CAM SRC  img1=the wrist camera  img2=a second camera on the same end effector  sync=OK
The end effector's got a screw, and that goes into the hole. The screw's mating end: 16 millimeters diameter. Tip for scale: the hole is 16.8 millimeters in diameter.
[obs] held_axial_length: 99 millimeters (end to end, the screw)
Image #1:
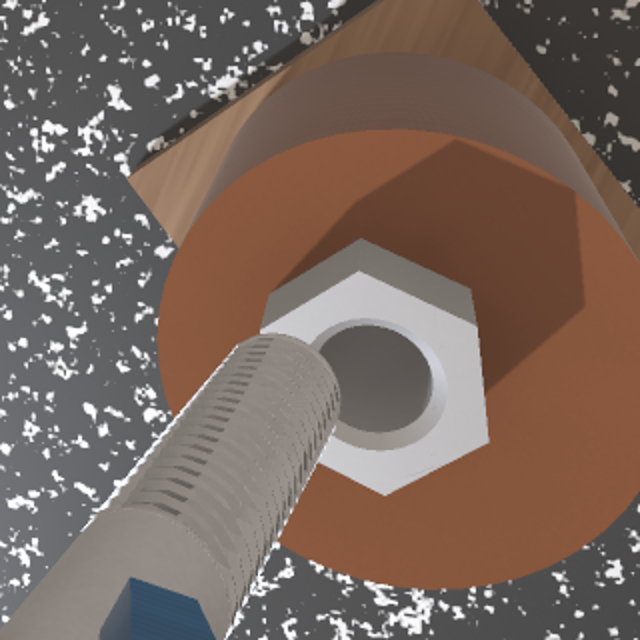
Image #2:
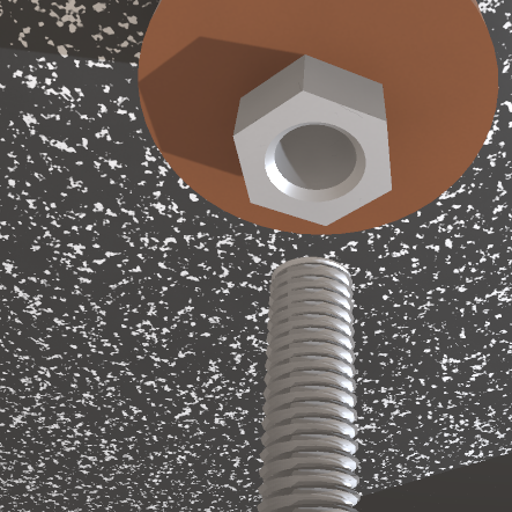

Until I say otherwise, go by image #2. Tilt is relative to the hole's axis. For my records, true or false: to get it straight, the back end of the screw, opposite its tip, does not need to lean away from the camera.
True
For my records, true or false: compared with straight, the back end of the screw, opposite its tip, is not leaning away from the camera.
False
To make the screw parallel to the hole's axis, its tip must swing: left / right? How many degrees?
right, 1°
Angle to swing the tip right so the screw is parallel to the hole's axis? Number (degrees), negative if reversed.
1
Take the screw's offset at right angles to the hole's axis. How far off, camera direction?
13.3 mm too far from the camera.
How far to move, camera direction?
13.3 mm toward the camera.
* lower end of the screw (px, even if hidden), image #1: (281, 389)
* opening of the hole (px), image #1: (372, 385)
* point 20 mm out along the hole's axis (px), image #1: (370, 456)
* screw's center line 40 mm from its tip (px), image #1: (184, 536)
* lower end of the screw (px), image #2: (311, 277)
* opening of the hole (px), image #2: (315, 163)
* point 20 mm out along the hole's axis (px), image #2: (313, 232)
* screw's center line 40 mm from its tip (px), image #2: (309, 500)
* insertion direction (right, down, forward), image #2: [-0.02, -0.64, 0.77]
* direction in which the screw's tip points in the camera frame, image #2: [-0.03, -0.76, 0.65]
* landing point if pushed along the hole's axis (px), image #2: (313, 212)
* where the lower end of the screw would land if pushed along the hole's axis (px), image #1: (292, 330)
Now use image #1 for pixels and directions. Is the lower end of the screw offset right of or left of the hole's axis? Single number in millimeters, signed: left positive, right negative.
11.8
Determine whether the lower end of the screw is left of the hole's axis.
yes
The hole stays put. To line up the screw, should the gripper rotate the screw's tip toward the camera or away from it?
Rotate the tip 4° toward the camera.
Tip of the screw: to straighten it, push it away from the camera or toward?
Toward
